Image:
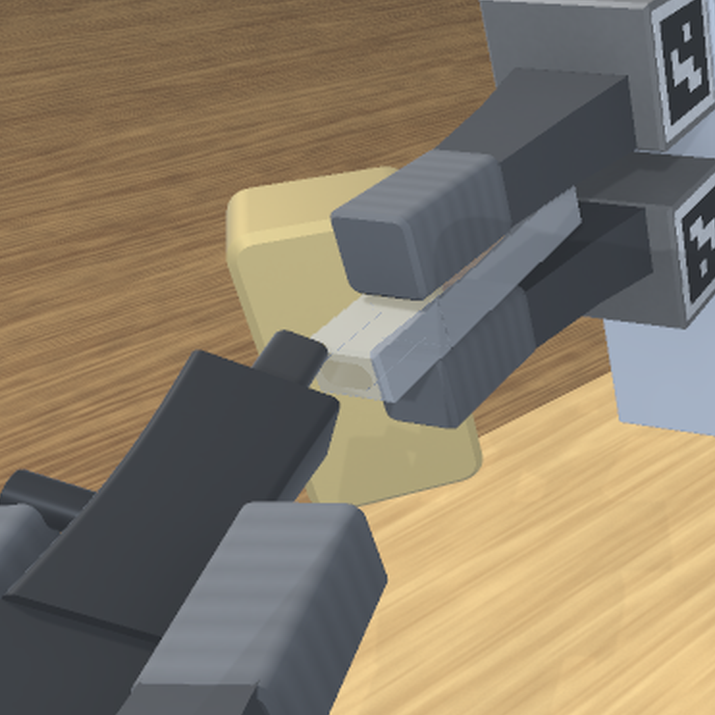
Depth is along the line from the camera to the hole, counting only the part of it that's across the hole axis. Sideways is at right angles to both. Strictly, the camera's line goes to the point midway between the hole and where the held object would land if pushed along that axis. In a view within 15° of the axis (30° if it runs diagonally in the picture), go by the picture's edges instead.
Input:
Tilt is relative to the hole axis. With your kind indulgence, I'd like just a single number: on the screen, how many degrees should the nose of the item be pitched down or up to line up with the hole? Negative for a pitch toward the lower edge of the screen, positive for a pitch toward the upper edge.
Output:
-12°
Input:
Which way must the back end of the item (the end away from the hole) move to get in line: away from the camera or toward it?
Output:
Away from the camera
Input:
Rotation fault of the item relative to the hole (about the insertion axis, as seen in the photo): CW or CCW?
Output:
CW
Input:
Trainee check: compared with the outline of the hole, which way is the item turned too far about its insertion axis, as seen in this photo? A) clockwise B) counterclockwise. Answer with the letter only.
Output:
A
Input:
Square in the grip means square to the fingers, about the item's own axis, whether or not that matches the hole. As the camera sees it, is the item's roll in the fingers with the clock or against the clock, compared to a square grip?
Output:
with the clock
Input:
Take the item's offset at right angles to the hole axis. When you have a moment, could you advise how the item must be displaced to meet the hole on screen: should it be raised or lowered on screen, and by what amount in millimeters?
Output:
Lowered, 4 mm
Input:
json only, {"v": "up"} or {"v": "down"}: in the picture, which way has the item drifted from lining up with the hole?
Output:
{"v": "up"}
